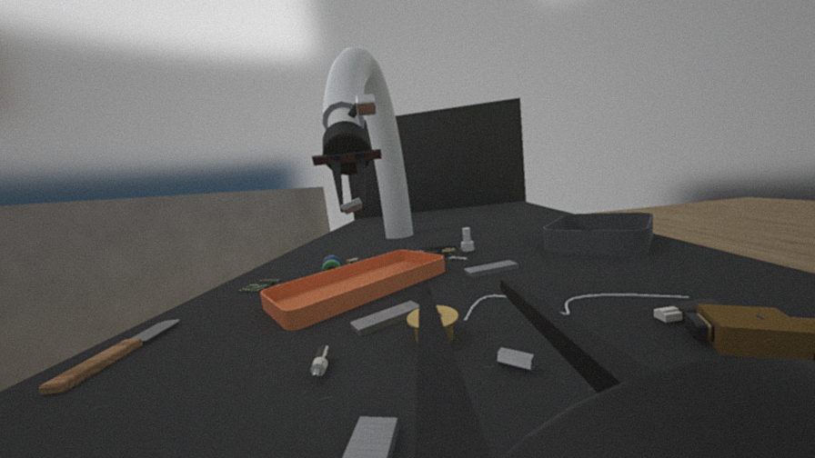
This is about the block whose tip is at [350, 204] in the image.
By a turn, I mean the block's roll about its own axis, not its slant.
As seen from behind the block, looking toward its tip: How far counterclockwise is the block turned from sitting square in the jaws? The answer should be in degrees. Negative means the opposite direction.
-16
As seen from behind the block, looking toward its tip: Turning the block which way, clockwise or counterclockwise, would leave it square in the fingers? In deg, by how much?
16° counterclockwise
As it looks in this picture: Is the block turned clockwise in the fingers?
no
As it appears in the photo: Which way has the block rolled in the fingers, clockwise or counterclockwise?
counterclockwise
